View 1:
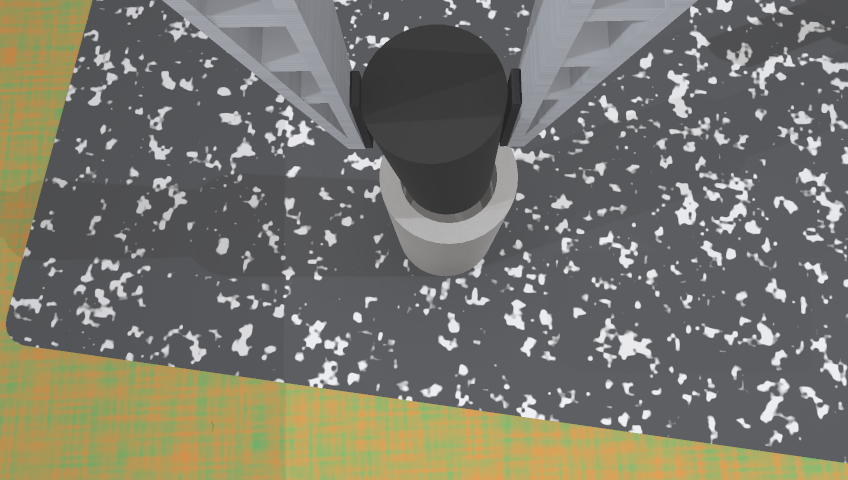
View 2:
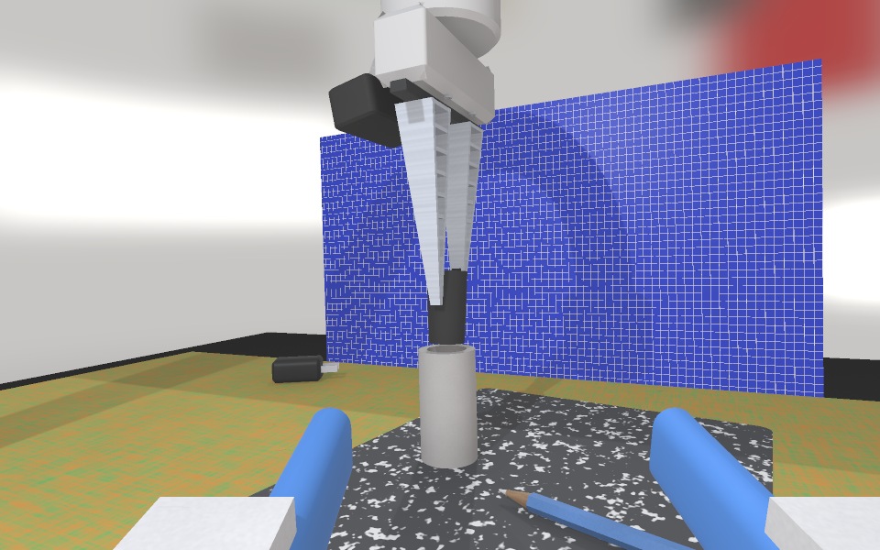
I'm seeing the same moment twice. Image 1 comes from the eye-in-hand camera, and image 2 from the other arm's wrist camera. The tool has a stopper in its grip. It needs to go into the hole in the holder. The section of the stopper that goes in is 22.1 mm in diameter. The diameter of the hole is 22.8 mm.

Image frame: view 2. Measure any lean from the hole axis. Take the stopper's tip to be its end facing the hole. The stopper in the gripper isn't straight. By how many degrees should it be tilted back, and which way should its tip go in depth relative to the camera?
4°, tip away from the camera
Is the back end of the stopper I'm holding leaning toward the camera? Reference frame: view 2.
No.
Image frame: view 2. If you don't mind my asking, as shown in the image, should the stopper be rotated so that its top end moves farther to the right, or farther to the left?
Its top end should move 2° farther to the left.
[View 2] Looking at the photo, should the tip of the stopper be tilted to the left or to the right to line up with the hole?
To the right.
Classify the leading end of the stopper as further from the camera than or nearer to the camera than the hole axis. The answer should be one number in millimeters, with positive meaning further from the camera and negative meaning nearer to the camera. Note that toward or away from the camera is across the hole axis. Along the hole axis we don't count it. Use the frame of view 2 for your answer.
0.3
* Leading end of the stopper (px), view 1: (447, 171)
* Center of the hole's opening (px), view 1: (448, 175)
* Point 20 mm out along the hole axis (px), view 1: (450, 145)
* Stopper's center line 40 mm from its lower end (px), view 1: (433, 94)
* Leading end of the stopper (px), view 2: (446, 342)
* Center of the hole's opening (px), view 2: (446, 348)
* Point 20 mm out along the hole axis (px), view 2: (445, 313)
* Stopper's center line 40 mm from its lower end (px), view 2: (447, 272)
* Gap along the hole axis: 3.4 mm
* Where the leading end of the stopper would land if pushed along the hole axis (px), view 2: (446, 348)
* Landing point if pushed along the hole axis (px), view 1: (447, 175)
